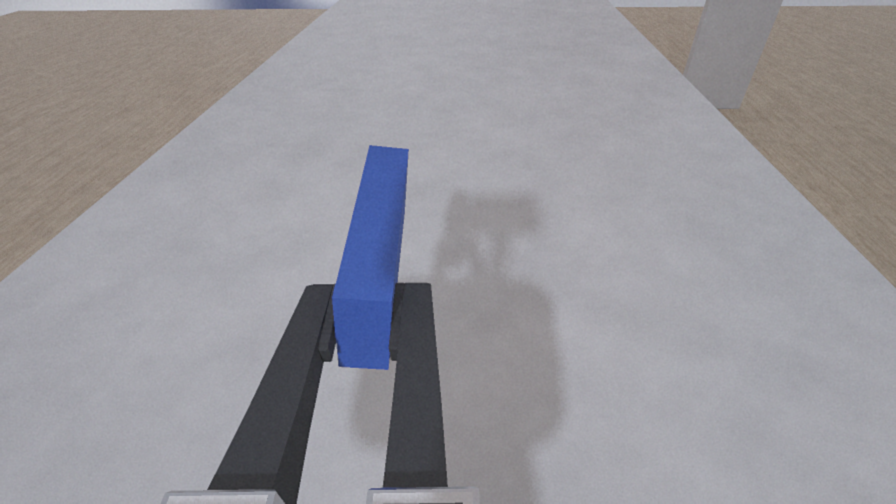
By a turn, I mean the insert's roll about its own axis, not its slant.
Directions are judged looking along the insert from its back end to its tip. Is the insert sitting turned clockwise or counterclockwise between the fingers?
Clockwise

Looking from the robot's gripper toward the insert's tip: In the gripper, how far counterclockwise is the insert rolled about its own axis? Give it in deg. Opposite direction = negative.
-8

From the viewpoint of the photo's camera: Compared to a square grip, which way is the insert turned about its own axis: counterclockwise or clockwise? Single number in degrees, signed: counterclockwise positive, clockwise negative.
-8
